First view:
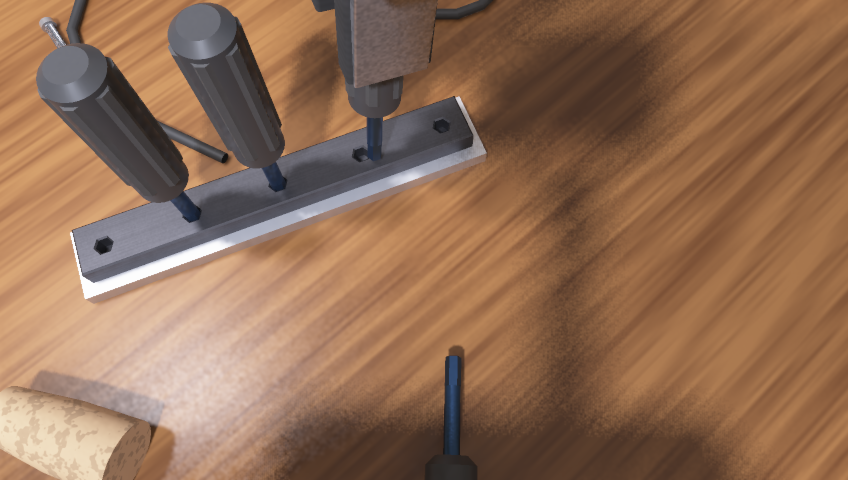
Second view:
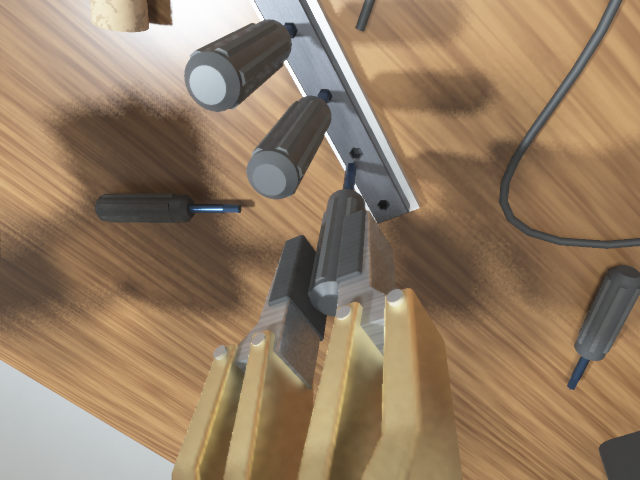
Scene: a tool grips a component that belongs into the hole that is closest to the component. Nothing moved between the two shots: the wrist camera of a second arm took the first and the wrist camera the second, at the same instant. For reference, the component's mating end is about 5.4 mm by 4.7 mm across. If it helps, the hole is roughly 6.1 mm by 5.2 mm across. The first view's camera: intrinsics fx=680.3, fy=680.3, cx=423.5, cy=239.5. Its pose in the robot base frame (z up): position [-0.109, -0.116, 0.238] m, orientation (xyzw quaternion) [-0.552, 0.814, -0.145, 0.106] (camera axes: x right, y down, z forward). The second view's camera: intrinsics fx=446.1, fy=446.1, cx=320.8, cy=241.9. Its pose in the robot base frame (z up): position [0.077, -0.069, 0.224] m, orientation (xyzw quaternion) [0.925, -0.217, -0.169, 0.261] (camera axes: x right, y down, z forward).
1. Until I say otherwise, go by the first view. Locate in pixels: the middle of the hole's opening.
(361, 153)

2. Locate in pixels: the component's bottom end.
(374, 155)

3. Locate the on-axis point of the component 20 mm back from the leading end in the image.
(374, 123)

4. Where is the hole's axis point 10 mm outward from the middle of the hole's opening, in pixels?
(358, 140)

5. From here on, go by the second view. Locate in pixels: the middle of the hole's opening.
(356, 153)

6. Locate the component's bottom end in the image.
(351, 166)

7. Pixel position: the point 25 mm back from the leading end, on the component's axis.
(347, 193)

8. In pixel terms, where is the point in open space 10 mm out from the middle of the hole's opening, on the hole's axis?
(353, 162)

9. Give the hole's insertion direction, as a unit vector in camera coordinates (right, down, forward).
[0.20, -0.56, 0.81]

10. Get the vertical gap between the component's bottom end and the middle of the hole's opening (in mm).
3

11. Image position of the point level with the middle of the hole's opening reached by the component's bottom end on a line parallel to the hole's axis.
(352, 163)

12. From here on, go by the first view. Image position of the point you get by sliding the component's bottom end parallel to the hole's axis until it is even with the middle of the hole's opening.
(375, 159)

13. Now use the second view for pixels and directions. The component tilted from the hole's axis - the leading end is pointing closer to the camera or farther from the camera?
Closer

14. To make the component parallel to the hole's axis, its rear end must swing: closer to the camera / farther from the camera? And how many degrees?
2 degrees closer

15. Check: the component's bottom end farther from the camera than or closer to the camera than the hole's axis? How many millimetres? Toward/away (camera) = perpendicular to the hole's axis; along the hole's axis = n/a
6 mm farther

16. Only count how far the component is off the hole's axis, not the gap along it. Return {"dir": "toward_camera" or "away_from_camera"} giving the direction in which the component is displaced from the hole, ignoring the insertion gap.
{"dir": "away_from_camera"}

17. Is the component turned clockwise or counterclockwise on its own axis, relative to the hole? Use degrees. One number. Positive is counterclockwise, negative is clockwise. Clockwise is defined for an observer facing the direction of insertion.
0
